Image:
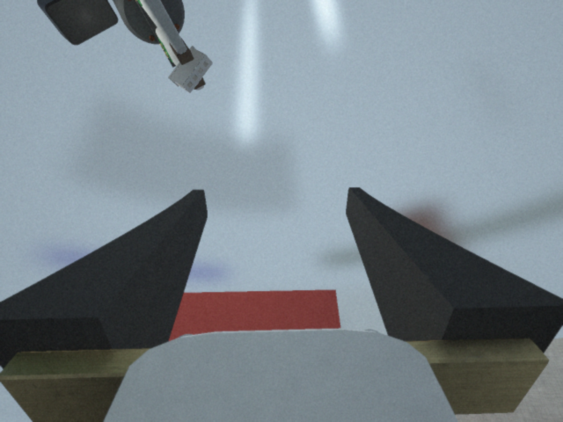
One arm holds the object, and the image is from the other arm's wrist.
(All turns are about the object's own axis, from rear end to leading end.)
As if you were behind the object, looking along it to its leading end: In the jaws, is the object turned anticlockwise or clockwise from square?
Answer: clockwise
